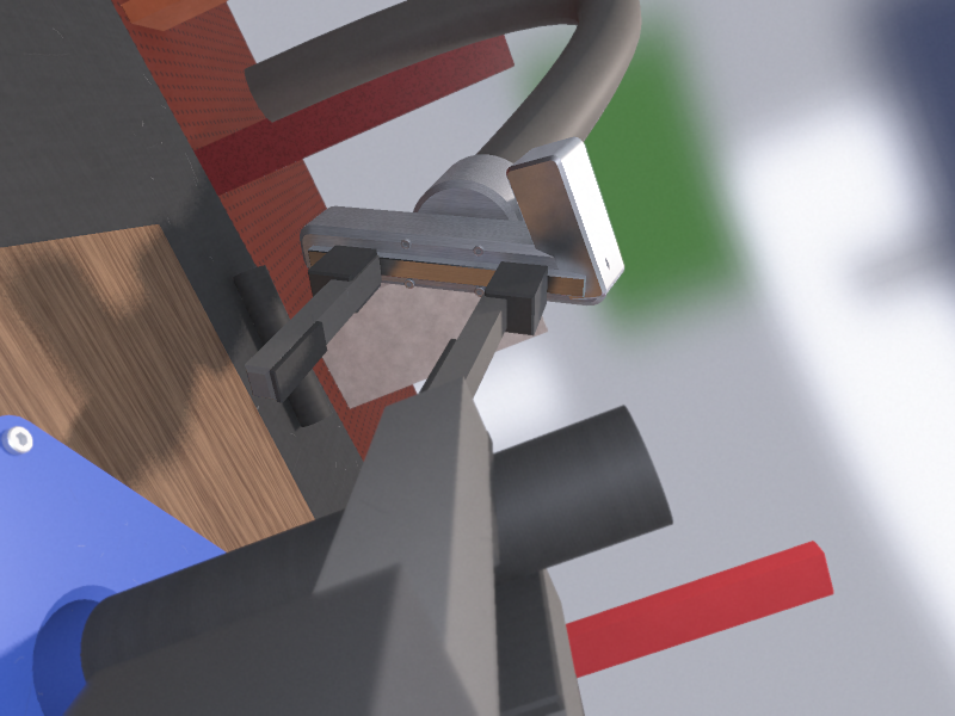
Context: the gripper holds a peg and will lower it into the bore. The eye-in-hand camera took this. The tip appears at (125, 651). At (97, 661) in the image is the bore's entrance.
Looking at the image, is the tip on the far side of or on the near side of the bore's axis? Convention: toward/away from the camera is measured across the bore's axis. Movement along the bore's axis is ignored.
Near side
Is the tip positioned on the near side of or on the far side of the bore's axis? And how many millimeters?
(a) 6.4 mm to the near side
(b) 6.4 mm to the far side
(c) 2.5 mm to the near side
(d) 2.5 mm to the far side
c
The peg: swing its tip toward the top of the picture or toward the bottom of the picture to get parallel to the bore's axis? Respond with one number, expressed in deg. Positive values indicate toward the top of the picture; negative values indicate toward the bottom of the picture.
0
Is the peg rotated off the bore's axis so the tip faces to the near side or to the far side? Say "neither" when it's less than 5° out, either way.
neither
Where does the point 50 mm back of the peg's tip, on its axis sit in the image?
(399, 552)
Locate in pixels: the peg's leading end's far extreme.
(162, 638)
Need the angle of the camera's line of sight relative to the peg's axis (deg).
51°
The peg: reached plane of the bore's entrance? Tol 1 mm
No
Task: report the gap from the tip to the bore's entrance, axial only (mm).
7.6 mm
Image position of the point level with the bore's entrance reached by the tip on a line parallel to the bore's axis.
(86, 665)
